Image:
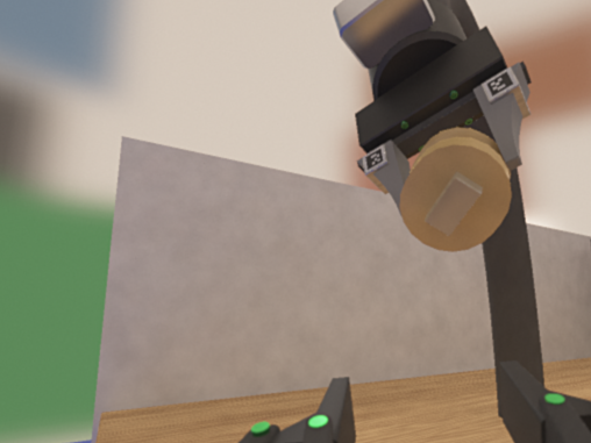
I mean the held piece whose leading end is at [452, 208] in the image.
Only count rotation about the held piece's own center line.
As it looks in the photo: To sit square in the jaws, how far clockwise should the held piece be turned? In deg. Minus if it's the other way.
29
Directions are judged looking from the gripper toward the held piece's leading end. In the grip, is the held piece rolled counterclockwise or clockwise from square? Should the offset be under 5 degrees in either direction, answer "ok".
Clockwise
